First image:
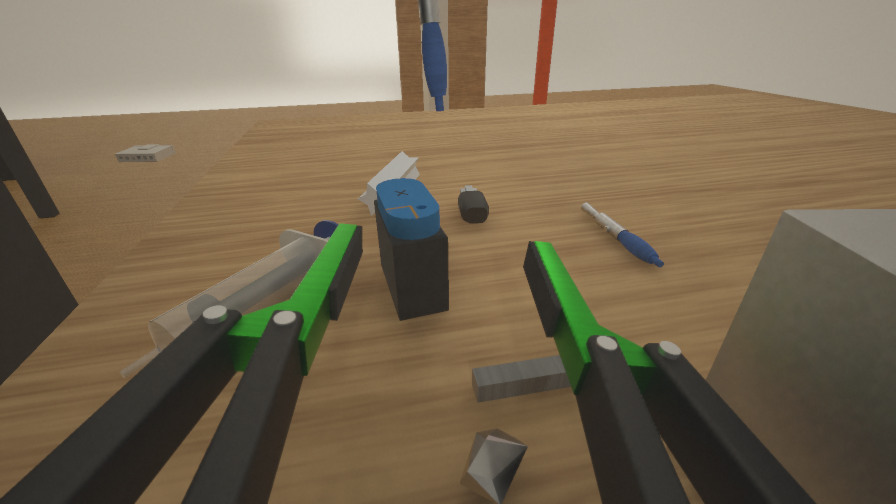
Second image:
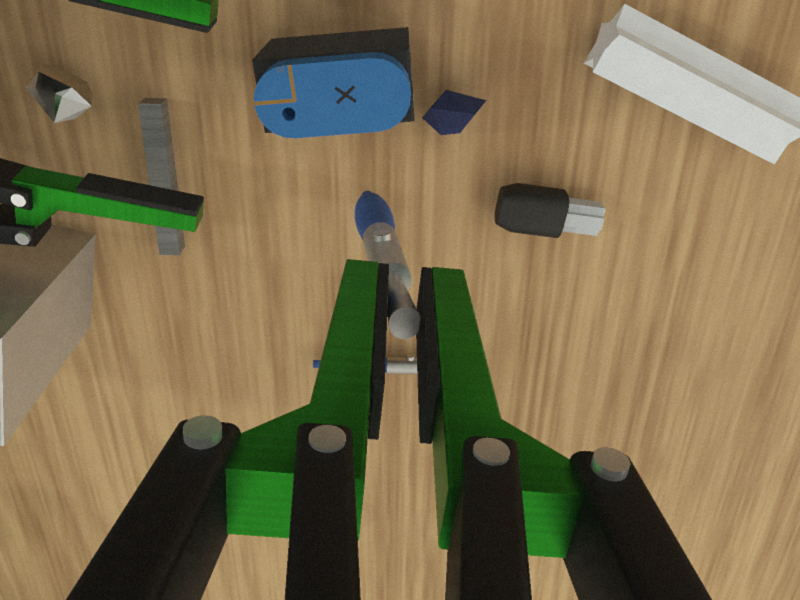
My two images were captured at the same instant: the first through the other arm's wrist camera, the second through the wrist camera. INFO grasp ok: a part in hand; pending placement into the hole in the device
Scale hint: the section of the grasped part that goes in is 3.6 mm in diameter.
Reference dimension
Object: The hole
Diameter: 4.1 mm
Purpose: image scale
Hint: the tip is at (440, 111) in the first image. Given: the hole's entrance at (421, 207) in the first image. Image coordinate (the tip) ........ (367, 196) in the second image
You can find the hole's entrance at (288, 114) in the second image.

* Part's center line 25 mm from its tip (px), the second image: (376, 227)
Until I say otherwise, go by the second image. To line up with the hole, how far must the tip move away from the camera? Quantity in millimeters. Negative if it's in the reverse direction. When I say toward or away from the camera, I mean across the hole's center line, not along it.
-5.3
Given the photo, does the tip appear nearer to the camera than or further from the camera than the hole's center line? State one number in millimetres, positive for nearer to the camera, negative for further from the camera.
-5.3
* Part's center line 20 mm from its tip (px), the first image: (434, 59)
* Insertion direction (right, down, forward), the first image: [0.02, 0.86, 0.50]
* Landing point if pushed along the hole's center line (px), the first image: (441, 183)
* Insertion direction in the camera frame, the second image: [0.00, -0.49, 0.87]
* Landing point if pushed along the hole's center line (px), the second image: (371, 158)
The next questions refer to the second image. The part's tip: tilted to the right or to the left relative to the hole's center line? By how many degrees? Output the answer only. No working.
6° left
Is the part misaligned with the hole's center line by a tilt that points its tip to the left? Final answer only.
Yes
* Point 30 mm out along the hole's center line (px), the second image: (273, 143)
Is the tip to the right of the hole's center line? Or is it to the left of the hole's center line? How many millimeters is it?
28.2 mm right
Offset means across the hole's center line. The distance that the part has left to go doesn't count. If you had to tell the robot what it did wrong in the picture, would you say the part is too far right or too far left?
I'd say it's too far right.
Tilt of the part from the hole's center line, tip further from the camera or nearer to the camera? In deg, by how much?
6° further
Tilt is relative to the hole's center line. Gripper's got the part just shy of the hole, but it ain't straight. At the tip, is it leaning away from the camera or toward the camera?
Away
